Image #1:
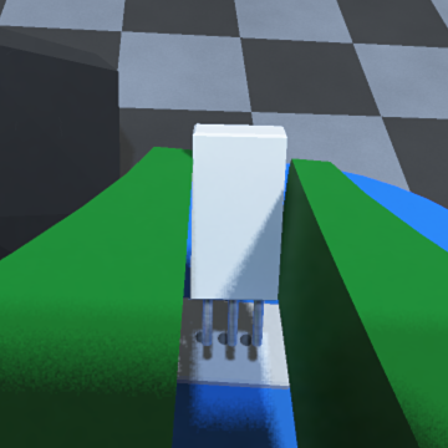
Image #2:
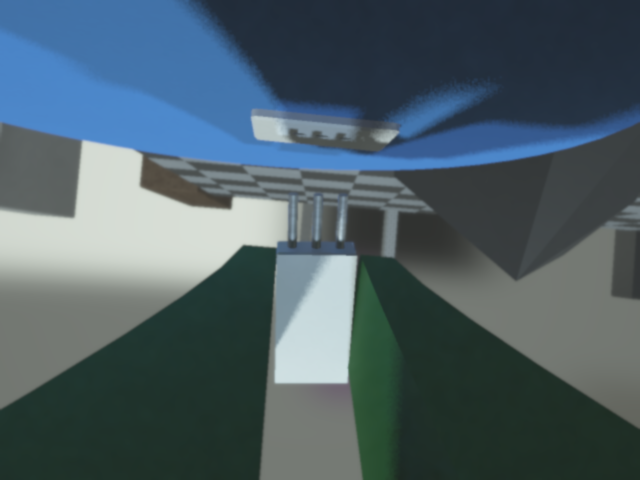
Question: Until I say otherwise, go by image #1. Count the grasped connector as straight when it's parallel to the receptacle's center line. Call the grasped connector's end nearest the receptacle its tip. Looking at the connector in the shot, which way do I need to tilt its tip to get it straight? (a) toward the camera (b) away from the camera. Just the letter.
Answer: b
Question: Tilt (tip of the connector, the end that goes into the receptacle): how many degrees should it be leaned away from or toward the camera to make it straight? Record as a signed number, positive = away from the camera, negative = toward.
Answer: 24°
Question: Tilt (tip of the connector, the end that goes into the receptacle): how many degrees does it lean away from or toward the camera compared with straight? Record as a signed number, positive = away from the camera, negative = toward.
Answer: -24°
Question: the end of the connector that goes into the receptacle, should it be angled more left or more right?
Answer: left
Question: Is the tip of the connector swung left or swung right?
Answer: It's swung right.
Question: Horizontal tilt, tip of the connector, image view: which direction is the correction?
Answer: Left
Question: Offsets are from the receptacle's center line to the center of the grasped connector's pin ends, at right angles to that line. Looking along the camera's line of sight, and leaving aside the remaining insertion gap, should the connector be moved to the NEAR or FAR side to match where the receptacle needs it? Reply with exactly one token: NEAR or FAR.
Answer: FAR
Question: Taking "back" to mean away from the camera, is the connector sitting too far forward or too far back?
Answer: too far forward
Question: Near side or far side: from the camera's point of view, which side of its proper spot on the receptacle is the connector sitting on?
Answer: Near side
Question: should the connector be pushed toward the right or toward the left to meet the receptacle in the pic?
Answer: toward the left
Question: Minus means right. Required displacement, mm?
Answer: 1 mm
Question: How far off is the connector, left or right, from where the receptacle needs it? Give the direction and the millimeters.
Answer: 1 mm right
